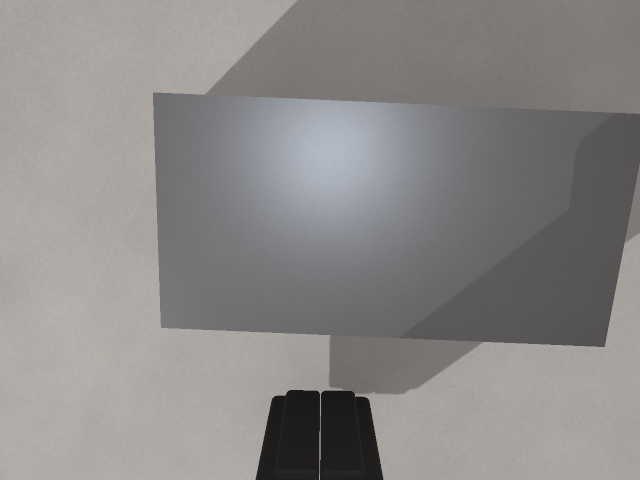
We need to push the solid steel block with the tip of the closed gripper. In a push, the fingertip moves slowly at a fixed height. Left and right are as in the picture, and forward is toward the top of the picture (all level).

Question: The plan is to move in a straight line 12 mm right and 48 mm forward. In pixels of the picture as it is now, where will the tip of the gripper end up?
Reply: [374, 231]

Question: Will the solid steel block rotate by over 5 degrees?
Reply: No.
